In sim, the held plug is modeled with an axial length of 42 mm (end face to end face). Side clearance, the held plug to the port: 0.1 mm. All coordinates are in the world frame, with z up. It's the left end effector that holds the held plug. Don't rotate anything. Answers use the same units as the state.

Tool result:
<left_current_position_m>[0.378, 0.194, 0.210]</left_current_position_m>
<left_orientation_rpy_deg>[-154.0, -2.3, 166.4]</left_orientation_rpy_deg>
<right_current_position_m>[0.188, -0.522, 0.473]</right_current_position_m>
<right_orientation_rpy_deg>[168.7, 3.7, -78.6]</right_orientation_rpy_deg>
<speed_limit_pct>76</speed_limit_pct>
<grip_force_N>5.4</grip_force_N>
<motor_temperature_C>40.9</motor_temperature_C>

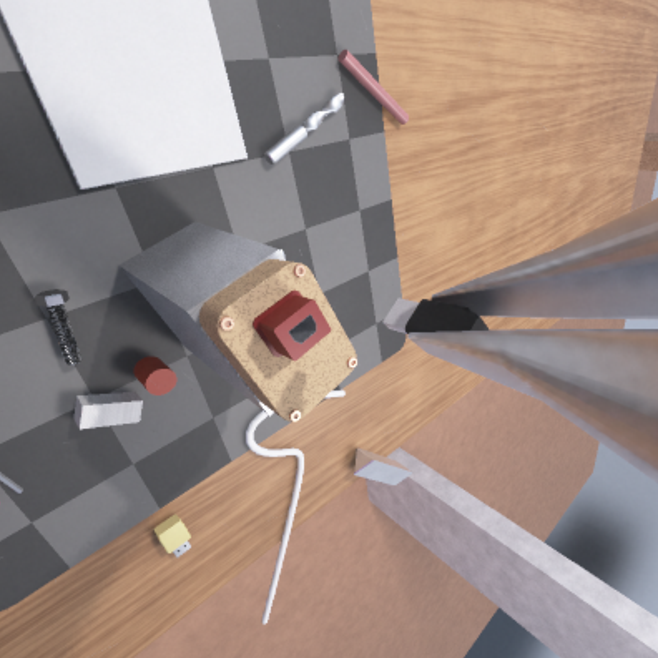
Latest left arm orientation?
[-154.0, -2.3, 166.4]
